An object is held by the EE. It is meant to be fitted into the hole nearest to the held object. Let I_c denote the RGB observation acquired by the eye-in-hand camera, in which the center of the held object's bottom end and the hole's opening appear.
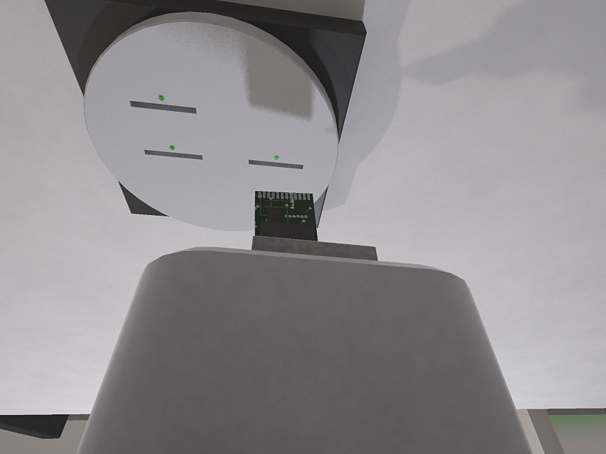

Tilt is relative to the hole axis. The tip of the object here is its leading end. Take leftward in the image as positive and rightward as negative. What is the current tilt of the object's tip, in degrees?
5°
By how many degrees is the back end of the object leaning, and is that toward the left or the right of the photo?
5°, toward the right.
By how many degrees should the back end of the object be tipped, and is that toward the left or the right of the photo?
5°, toward the left.
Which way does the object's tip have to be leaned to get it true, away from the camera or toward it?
Away
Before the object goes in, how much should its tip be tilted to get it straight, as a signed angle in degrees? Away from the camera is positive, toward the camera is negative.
+7°
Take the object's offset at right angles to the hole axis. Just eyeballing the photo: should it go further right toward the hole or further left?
It should go further left.
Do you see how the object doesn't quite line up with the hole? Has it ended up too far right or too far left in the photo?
It's ended up too far right.
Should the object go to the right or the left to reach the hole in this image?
The left
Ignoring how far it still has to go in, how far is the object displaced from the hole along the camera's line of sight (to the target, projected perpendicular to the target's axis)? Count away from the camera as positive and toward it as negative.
-1.9 mm
